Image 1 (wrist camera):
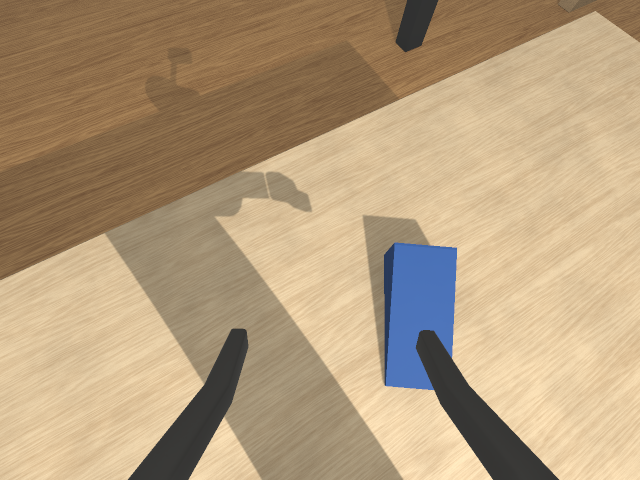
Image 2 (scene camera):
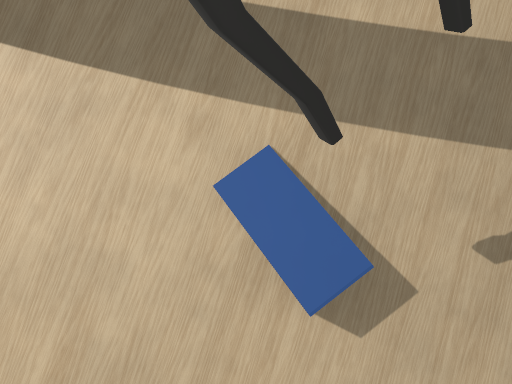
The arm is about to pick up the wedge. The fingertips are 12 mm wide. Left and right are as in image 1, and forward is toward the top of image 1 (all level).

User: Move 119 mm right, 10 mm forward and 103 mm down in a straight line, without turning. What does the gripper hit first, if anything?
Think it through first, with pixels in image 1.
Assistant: Path of the gripper's tip: (333, 339) to (463, 327)
Height above the table: 106 mm to 2 mm
After 134 mm, a finger hits the wedge at (399, 333).
Answer: The wedge
